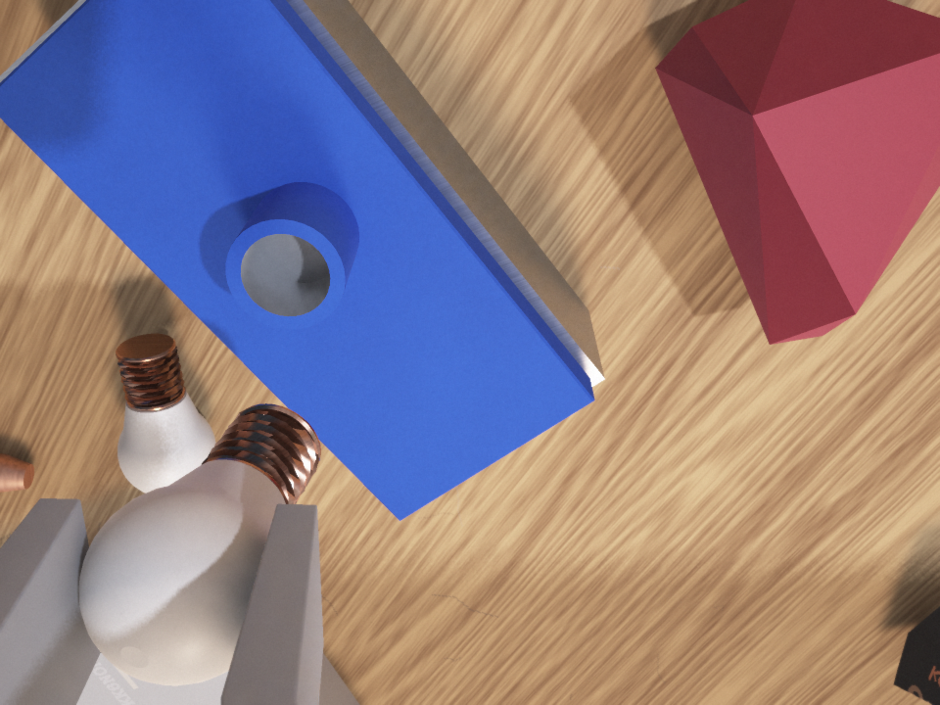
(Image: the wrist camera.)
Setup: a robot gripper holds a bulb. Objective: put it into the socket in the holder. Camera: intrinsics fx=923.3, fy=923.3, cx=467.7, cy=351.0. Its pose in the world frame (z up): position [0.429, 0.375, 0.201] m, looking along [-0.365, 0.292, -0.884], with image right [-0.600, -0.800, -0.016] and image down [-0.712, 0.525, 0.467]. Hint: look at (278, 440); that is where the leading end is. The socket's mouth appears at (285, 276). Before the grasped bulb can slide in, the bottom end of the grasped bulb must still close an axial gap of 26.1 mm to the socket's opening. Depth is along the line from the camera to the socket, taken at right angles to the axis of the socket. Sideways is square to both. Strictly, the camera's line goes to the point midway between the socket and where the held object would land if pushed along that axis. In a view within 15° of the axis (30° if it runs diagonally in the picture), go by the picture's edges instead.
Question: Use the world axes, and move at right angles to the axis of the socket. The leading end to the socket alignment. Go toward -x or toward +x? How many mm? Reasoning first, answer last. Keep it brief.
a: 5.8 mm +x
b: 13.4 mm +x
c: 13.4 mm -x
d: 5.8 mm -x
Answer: Move to the right ≈ -8.5 mm, along [-0.88, -0.48, 0.00]
Move away from the viewer ≈ -12.4 mm, along [-0.48, 0.88, 0.00]
x: -8.5 × -0.88 + -12.4 × -0.48 = 13.4 mm
Answer: b
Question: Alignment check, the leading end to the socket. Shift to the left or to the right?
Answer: Left
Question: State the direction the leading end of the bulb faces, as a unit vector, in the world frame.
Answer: [-0.08, -0.19, -0.98]
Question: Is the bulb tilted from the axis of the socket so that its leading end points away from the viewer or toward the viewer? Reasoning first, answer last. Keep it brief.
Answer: Leading end at (278, 440)
30 mm back along its center line: (180, 588)
If it were straight, that would be at (227, 583)
The difference has a component of 24.7 px away from the viewer
At about 6.4 px/mm, that's 24.7 / 6.4 = 3.9 mm
Its rear end leans asin(3.9 / 30) = 7° that way, so its leading end points toward the viewer
Answer: Toward
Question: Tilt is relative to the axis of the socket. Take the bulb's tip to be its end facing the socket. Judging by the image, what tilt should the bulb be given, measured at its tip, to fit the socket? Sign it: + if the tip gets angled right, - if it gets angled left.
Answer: -9°
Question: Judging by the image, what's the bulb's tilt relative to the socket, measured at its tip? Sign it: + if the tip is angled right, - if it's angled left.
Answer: 9°
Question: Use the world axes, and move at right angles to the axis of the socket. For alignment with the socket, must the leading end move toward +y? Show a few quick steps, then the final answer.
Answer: Move to the right ≈ -8.5 mm, along [-0.88, -0.48, 0.00]
Move away from the viewer ≈ -12.4 mm, along [-0.48, 0.88, 0.00]
y: -8.5 × -0.48 + -12.4 × 0.88 = -6.8 mm
Answer: No
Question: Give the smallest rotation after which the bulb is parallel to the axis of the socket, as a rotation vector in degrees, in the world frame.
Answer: [11, -4, 0]
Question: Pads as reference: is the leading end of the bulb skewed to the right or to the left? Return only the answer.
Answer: Right
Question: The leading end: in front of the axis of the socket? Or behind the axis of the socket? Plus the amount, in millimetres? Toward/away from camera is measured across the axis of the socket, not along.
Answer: 12.4 mm behind
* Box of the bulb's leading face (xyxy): [235, 402, 321, 477]
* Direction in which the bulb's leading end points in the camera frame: [0.21, -0.50, 0.84]
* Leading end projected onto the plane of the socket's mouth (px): (308, 356)
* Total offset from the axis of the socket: 15.0 mm
